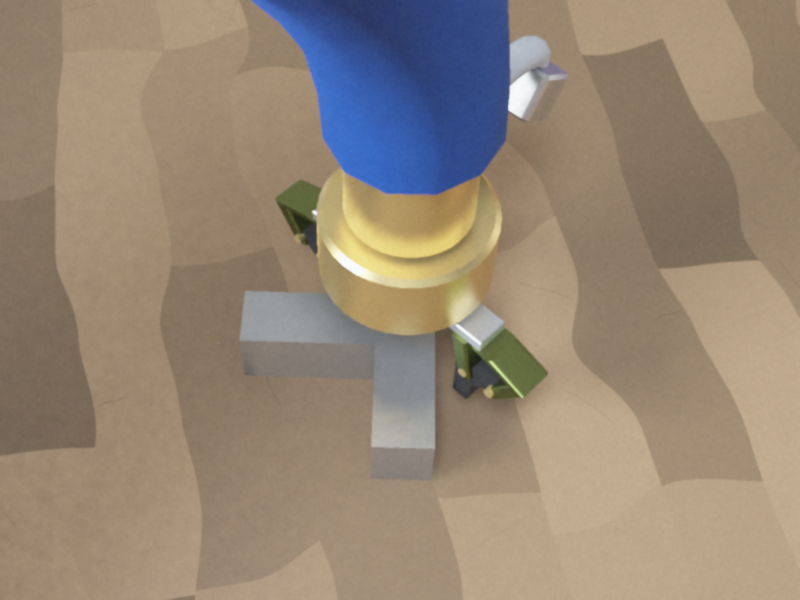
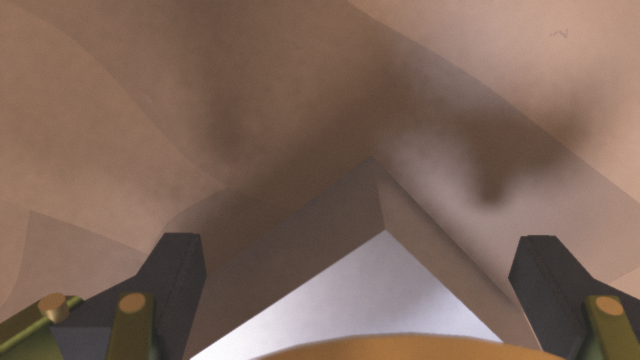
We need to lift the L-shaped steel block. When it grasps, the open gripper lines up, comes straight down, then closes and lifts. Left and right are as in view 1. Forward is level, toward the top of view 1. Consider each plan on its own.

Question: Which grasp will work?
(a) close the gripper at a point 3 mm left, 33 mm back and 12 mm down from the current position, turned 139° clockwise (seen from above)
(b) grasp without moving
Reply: (a)

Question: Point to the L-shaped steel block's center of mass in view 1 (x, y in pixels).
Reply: [362, 363]

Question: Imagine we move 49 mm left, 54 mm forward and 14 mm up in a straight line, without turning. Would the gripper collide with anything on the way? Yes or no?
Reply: Yes

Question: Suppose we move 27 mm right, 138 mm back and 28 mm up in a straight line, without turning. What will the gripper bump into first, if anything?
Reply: The L-shaped steel block
